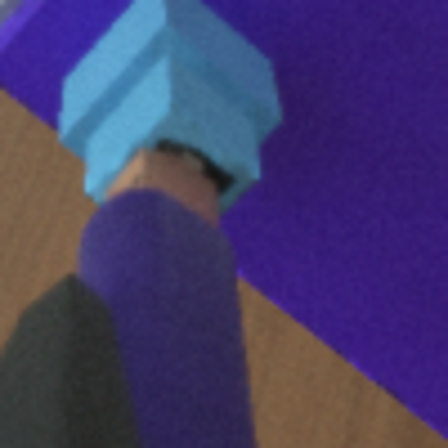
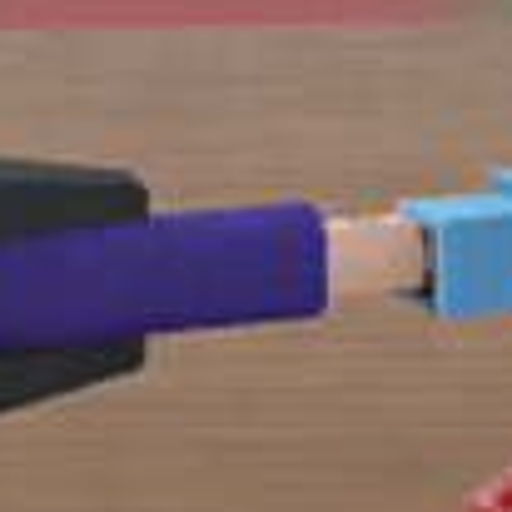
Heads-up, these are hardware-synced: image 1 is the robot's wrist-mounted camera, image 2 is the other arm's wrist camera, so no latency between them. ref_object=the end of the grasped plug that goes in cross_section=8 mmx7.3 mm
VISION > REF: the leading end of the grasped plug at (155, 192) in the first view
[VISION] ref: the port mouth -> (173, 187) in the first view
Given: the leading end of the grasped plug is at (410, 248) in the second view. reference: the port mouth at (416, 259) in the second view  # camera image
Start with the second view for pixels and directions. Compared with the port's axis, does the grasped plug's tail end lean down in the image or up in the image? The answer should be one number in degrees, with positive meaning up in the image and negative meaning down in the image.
0
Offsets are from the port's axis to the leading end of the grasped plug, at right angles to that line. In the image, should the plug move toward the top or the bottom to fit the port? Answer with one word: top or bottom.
bottom
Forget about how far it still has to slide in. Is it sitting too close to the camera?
No
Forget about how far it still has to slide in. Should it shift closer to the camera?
Yes
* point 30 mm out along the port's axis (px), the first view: (182, 353)
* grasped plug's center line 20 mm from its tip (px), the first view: (159, 296)
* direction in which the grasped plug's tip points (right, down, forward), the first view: [0.02, -0.53, 0.85]
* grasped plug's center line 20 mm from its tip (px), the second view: (245, 265)
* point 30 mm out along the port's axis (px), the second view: (165, 284)
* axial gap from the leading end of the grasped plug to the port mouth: 0.1 mm
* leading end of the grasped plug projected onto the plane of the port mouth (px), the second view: (411, 248)
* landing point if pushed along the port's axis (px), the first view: (155, 191)
